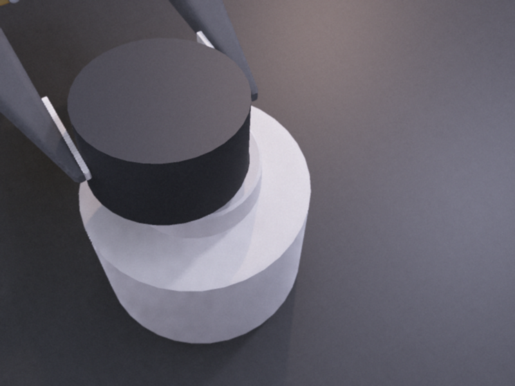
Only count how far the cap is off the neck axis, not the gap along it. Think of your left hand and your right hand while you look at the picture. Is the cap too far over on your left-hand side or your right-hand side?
It's too far over on the left-hand side.

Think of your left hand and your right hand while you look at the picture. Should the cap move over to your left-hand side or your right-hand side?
It should move over to the right-hand side.

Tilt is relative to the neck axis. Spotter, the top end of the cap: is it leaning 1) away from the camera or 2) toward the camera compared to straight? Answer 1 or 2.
1

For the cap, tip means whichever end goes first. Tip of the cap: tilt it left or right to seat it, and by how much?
Right by 3°

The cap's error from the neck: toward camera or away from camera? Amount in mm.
Toward camera, 2.5 mm.
